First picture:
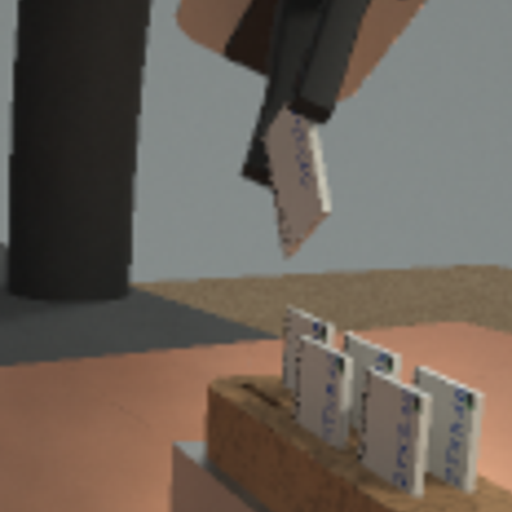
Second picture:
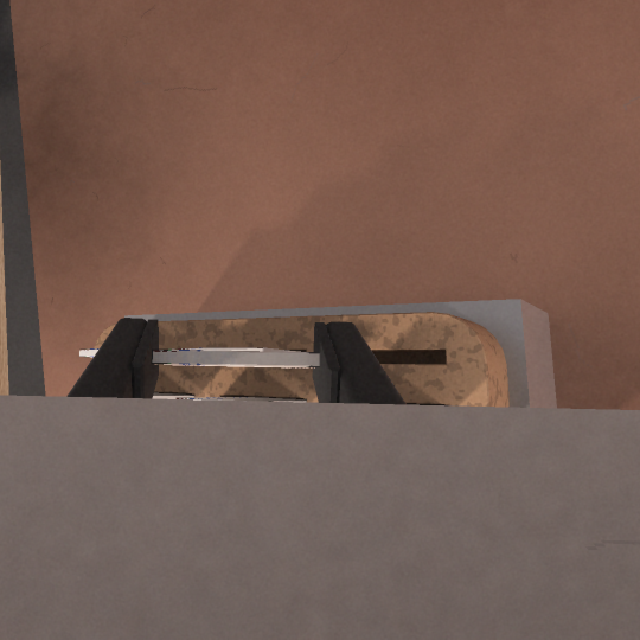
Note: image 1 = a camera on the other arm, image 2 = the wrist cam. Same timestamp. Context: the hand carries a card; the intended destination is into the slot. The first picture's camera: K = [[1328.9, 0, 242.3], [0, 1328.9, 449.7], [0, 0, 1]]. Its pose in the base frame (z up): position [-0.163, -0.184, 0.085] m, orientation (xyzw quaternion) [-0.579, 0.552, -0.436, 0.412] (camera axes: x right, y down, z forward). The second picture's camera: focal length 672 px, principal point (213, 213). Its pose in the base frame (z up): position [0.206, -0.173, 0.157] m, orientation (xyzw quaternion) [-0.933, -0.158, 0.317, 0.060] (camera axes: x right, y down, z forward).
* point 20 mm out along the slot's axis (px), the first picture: (266, 314)
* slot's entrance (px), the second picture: (389, 356)
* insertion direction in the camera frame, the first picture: [-0.05, 0.96, 0.28]
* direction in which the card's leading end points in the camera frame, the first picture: [0.14, 0.96, -0.26]
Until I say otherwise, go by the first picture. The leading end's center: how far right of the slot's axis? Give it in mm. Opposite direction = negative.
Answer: 8.2
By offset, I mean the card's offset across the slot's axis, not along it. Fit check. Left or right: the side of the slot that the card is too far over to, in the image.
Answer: Right
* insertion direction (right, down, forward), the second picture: [0.57, 0.21, 0.79]
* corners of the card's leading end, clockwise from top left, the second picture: (172, 353), (299, 356), (299, 368), (171, 365)
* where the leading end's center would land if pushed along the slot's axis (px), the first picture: (295, 409)
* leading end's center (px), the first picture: (306, 235)
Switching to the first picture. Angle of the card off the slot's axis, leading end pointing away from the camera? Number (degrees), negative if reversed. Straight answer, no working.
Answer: -31
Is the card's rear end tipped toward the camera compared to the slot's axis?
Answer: no
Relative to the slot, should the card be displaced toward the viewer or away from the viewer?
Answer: Away from the viewer
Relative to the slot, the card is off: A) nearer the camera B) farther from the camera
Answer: A
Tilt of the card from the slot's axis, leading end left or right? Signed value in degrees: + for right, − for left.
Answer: 12
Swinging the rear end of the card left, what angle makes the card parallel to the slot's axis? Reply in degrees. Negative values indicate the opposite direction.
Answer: -12
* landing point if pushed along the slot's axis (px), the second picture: (329, 367)
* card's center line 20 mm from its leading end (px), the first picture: (293, 156)
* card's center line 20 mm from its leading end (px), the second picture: (235, 359)
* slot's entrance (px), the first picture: (261, 395)
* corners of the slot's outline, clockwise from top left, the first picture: (237, 383), (248, 383), (288, 407), (275, 408)
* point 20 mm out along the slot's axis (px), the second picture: (352, 352)
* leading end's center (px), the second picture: (235, 360)
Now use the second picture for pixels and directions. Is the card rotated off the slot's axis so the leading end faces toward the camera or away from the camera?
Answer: away
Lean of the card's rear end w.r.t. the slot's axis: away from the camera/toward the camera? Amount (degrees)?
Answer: 33° toward
